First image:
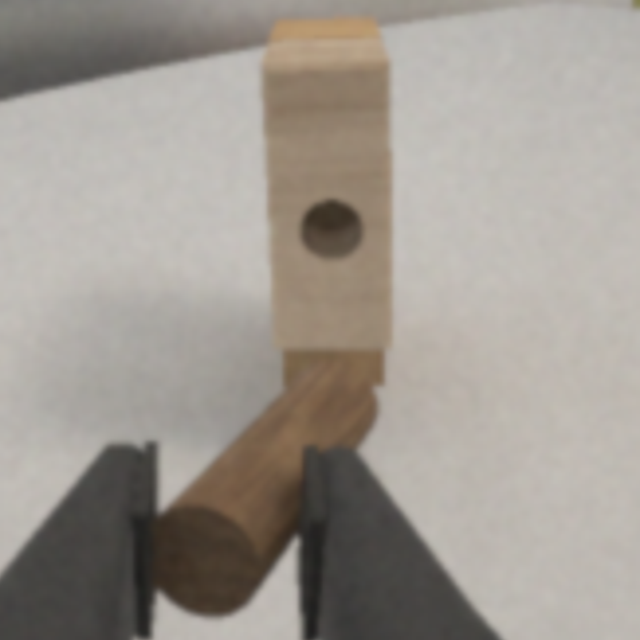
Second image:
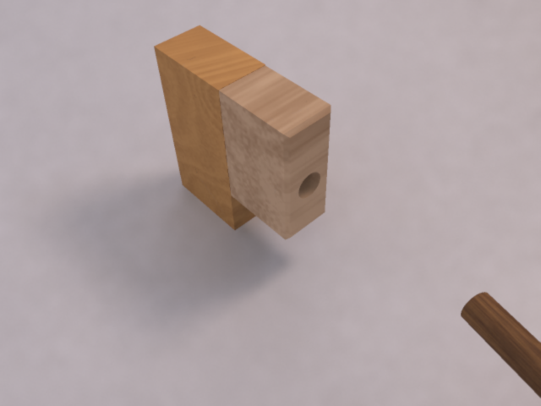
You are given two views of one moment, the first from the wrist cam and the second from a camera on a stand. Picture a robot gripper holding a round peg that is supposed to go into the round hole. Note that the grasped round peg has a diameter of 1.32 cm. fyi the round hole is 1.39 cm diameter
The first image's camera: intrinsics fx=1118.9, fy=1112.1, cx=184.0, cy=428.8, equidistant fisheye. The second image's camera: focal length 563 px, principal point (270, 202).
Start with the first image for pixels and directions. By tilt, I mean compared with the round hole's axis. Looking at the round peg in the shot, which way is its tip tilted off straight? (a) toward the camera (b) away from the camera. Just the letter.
b
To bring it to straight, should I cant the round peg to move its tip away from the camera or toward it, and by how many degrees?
Tip toward the camera, 6°
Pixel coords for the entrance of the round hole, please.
(331, 230)
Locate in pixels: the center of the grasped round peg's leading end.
(334, 404)
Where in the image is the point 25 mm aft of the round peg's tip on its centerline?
(282, 466)
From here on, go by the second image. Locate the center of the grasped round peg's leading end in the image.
(474, 305)
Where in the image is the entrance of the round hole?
(309, 185)
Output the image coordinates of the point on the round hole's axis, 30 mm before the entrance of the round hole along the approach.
(359, 221)
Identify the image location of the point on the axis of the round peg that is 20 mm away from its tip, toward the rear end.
(515, 344)
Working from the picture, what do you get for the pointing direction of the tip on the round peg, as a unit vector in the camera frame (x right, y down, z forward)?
[-0.45, -0.56, 0.69]
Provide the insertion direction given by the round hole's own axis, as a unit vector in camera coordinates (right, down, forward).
[-0.67, -0.53, 0.52]
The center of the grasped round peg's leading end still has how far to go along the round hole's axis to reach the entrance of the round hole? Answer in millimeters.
87.0 mm
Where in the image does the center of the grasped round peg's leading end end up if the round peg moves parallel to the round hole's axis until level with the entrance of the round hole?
(310, 186)
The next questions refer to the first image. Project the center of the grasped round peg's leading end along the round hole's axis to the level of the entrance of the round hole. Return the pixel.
(333, 233)
